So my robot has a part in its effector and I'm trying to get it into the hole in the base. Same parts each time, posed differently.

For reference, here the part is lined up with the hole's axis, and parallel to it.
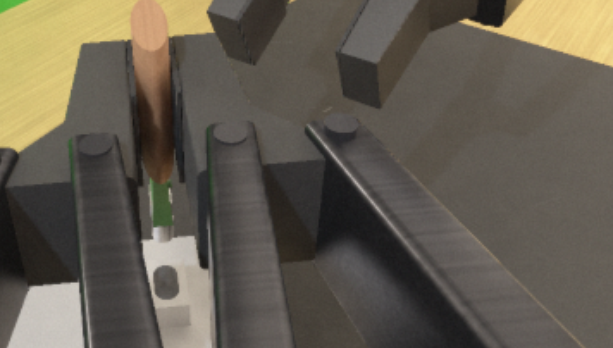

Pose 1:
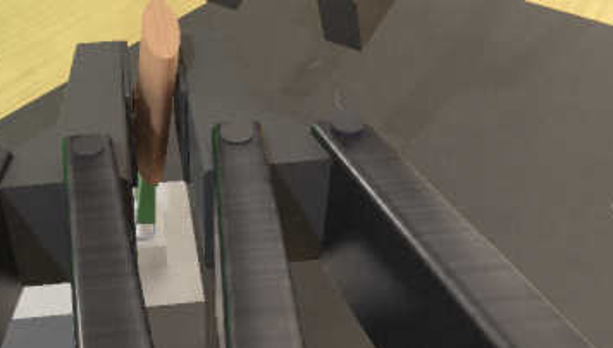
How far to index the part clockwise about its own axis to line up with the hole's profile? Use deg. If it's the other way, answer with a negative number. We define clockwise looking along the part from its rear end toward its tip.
0
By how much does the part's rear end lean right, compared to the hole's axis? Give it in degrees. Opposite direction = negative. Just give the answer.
7
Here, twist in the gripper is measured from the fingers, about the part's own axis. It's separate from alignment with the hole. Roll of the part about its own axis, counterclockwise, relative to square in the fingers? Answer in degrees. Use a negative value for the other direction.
0
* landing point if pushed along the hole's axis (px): (143, 238)
